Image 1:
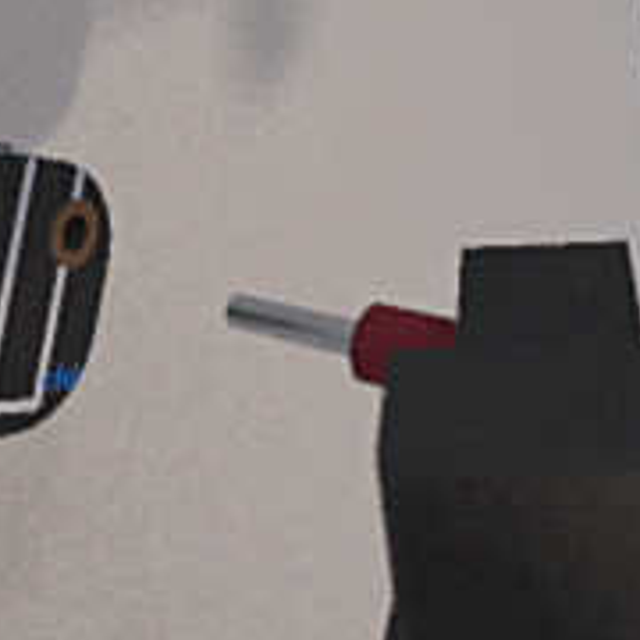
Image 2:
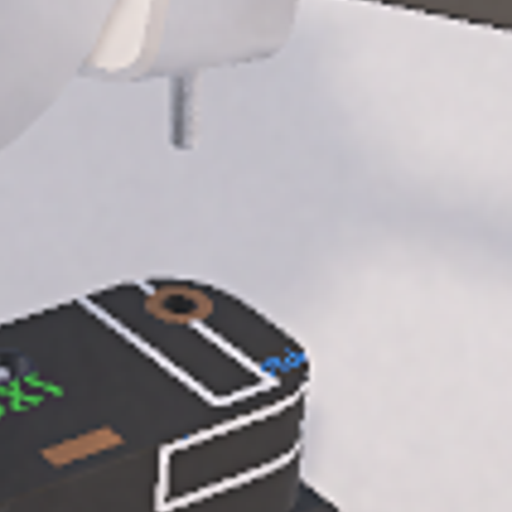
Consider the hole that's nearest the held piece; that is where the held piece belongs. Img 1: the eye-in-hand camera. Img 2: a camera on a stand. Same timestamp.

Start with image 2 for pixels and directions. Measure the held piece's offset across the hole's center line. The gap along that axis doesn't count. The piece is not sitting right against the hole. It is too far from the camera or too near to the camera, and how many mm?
Too near to the camera, by 6.2 mm.
